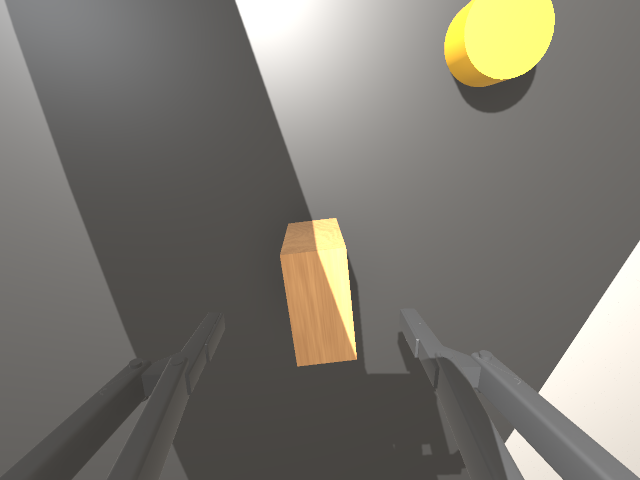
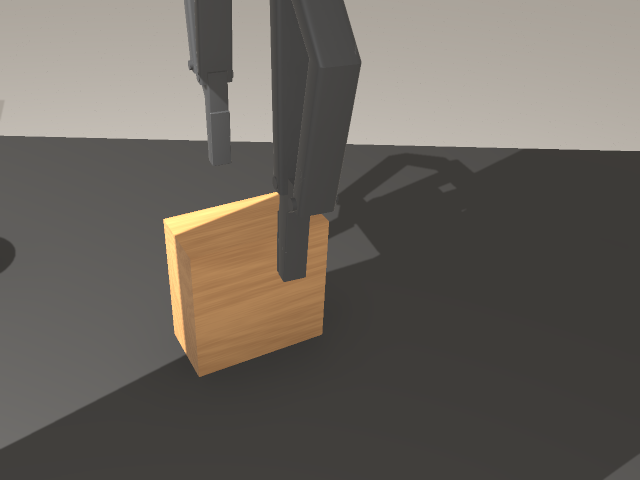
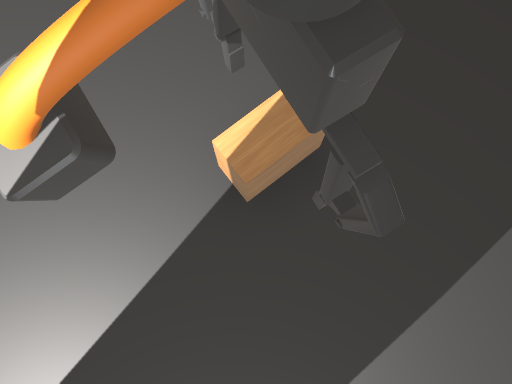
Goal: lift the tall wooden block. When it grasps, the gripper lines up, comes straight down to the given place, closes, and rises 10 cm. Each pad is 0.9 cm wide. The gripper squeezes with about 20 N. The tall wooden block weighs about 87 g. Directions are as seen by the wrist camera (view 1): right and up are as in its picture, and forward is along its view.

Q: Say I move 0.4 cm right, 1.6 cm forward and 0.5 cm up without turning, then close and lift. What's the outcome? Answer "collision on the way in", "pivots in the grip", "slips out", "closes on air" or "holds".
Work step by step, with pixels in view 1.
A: Open fingertips: [239, 304] and [399, 301]
Their height above the table: 5.8 cm
Way in: clear.
The fingers overlap it by 1.0 cm from their tips.
Width at the pads: 3.3 cm
Once gripped, the pads press on it about 5° from head-on.
Weight: about 87 g
Center of mass: [318, 283], 0.1 cm horizontally from the middle of where it's gripped
The pads can hold that.
Answer: holds
